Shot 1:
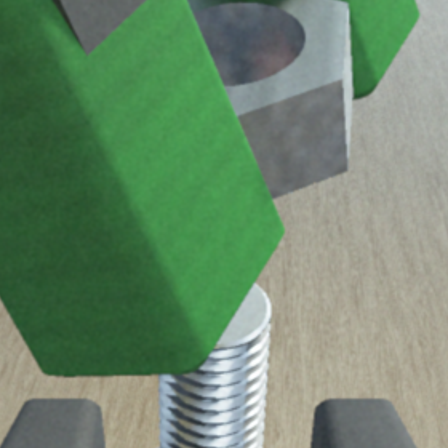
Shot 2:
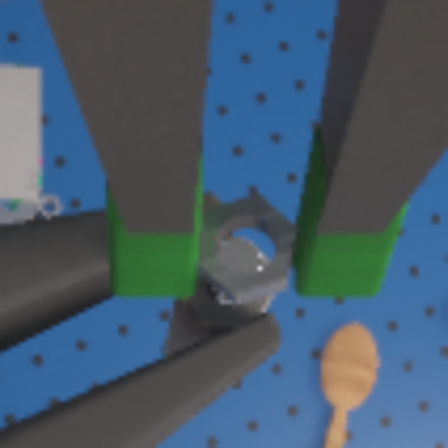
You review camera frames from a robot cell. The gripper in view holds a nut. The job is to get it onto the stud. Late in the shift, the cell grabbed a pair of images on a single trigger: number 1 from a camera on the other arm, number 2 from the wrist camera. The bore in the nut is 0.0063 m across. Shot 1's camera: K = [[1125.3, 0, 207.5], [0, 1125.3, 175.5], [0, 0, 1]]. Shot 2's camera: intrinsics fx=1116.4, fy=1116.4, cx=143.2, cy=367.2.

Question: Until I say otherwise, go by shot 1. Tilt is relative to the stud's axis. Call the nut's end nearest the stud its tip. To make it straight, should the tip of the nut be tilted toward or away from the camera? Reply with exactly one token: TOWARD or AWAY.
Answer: TOWARD

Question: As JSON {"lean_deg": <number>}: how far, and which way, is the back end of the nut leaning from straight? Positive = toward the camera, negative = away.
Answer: {"lean_deg": 4}

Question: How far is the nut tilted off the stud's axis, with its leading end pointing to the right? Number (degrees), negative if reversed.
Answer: 8
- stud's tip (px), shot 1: (214, 305)
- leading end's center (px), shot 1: (243, 137)
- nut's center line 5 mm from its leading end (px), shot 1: (231, 44)
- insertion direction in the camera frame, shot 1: [-0.01, 0.80, 0.60]
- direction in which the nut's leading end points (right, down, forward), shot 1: [0.12, 0.76, 0.64]
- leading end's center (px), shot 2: (246, 256)
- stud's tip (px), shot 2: (237, 262)
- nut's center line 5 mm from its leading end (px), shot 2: (245, 244)
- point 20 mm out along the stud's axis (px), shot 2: (255, 229)
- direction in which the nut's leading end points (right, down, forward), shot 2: [0.11, 0.17, 0.98]
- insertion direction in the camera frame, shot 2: [0.00, 0.07, 1.00]
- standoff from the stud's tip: 10.8 mm
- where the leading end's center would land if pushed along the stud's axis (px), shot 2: (238, 272)
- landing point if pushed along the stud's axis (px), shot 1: (236, 312)
